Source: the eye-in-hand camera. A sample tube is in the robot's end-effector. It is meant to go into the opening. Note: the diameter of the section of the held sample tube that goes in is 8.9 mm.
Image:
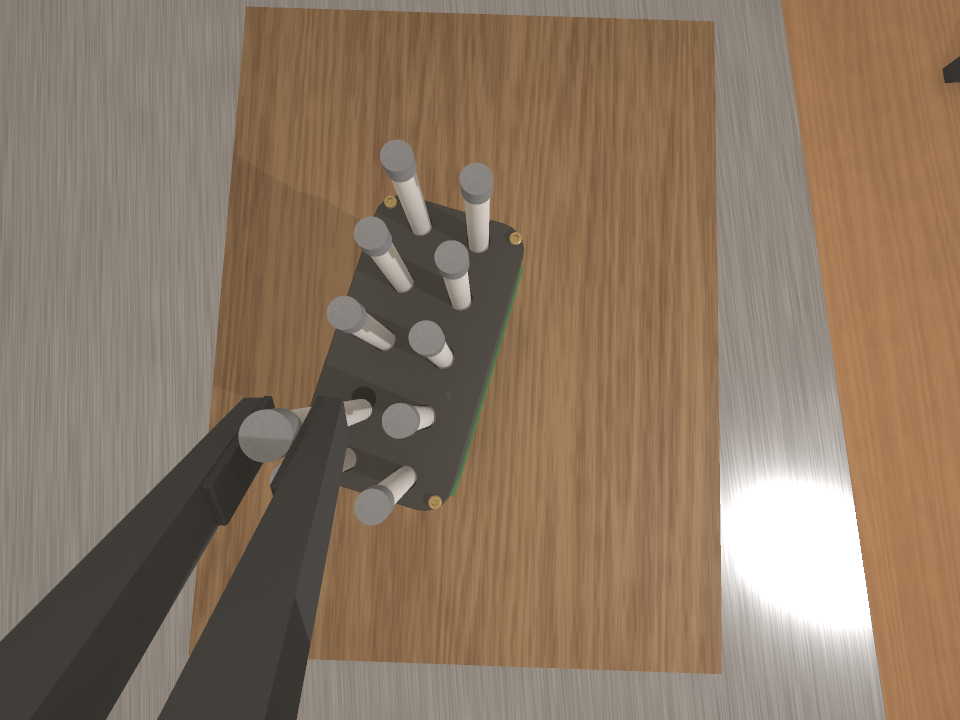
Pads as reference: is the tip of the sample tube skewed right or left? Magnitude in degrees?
3.9 degrees left
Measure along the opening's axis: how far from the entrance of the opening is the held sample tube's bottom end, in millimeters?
Can't tell exactly from nearly end-on: probably 0 to 18 mm. A side view would settle it.
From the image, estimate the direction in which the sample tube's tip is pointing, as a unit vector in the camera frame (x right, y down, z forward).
[-0.07, 0.05, 1.00]
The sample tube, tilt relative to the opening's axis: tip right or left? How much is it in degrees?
3.9 degrees left
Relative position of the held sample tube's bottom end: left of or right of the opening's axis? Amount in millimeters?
0.2 mm left
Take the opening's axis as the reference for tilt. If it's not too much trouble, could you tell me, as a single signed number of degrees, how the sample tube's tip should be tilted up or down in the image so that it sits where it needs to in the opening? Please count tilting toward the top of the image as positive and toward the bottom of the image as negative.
-2.6°
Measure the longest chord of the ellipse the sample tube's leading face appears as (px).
19
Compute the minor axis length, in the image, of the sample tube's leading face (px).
19
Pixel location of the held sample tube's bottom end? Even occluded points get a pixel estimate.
[361, 409]
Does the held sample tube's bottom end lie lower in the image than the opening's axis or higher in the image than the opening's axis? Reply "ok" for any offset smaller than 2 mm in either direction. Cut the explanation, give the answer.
lower
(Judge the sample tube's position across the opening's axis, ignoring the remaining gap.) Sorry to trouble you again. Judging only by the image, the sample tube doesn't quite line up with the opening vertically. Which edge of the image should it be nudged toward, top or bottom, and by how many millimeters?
Top, 4.6 mm
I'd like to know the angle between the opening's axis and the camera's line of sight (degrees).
14.1
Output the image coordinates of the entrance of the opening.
[363, 398]
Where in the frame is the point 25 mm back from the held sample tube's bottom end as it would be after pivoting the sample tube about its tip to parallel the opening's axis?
[344, 409]
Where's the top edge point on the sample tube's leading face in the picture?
[361, 399]
